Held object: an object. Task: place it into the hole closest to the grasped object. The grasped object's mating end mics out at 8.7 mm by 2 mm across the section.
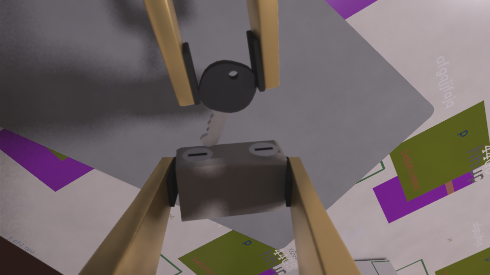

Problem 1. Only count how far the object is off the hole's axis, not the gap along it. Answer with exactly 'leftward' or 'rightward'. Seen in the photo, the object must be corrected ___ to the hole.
leftward

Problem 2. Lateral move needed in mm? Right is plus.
-5 mm

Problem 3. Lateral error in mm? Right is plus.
5 mm

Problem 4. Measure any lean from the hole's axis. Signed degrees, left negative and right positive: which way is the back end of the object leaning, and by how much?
+18°

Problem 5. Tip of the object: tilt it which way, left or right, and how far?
18° to the right

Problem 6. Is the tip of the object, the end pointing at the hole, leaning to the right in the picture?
No

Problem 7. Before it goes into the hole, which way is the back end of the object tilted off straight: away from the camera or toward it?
The back end is tilted 16° toward the camera.

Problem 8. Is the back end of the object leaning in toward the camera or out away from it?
toward

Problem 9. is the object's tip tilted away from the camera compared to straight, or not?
yes
